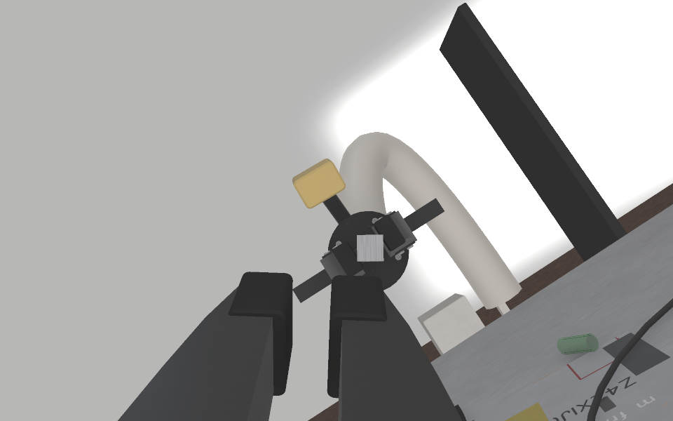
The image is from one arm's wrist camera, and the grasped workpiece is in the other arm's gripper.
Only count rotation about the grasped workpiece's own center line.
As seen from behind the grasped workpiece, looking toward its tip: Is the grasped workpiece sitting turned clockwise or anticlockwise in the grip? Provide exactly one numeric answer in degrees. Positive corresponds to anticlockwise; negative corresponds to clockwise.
+32
